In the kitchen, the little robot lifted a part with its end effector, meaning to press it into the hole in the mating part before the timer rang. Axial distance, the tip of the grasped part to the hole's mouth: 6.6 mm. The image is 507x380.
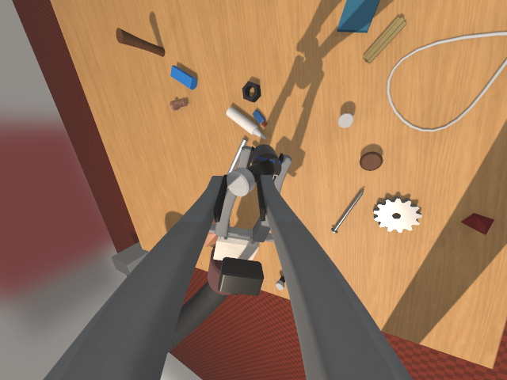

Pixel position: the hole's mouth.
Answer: (266, 168)
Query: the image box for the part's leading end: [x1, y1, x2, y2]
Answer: [250, 163, 263, 178]
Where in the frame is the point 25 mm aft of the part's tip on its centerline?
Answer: (236, 184)
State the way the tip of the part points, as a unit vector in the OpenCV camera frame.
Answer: [0.53, -0.40, 0.74]
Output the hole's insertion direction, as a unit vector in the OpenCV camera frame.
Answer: [-0.02, -0.46, 0.89]
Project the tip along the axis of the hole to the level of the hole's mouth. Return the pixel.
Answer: (256, 168)
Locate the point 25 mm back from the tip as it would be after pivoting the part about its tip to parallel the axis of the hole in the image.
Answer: (259, 187)
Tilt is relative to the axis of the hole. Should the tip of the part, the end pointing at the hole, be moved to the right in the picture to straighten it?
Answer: No
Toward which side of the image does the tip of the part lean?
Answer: Right
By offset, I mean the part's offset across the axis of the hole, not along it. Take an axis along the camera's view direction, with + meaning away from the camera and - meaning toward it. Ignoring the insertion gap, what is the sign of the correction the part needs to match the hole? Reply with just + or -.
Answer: +
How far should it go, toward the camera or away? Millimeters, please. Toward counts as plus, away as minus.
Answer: -2.0 mm
